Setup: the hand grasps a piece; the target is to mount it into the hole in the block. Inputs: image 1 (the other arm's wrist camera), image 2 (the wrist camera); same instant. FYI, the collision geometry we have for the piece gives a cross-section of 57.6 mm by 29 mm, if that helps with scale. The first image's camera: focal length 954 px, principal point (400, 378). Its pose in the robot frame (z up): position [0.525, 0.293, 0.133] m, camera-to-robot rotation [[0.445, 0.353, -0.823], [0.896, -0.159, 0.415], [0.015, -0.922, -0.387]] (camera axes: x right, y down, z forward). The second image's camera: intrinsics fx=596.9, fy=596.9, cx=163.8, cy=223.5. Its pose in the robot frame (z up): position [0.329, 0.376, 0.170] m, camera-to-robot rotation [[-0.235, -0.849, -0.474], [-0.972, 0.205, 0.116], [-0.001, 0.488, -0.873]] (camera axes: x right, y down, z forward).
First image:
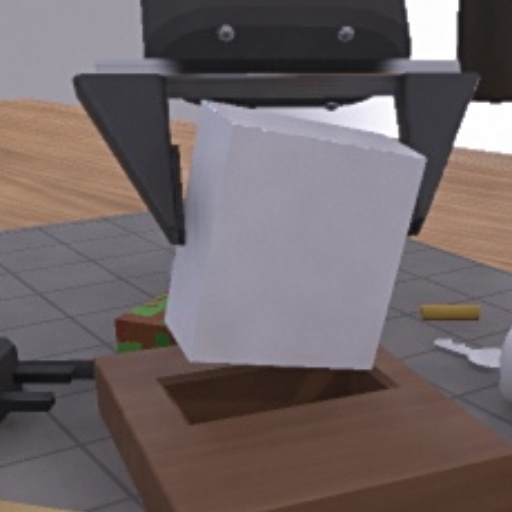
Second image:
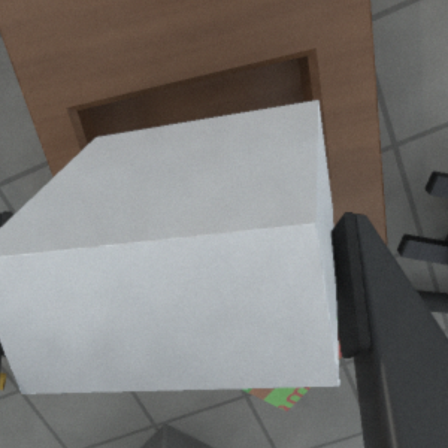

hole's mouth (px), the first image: (277, 382)
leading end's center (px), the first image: (268, 346)
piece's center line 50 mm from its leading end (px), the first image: (303, 187)
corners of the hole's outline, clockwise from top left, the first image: (163, 379), (348, 349), (392, 385), (192, 421)
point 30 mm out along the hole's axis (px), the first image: (273, 288)
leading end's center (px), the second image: (212, 173)
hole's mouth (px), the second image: (203, 144)
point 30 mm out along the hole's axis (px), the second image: (210, 193)
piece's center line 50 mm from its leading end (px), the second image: (169, 270)
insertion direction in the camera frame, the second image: [0.00, -0.49, 0.87]
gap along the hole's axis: 10.8 mm
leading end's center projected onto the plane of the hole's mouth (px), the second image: (209, 156)
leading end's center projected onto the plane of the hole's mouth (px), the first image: (270, 378)
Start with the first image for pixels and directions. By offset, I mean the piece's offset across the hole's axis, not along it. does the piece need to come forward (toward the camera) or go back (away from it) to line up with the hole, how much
forward, 3.4 mm
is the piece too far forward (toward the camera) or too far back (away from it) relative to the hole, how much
too far back, 3.4 mm
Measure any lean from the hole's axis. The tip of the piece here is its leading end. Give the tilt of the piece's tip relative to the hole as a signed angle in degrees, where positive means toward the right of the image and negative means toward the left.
-13°
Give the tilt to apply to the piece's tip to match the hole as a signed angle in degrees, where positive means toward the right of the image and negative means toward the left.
+13°
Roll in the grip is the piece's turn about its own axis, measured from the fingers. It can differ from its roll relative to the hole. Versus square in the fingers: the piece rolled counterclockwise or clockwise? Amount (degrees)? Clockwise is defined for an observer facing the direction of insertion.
counterclockwise, 14°
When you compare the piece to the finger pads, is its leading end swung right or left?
left
